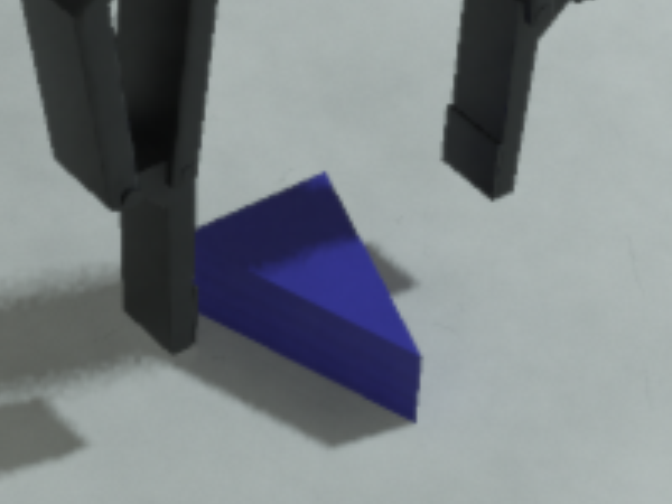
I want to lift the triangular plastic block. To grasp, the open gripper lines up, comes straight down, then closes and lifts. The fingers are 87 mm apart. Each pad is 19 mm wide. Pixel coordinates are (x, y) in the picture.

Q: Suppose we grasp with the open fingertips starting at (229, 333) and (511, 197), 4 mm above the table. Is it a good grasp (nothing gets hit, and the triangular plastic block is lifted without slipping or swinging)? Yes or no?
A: Yes
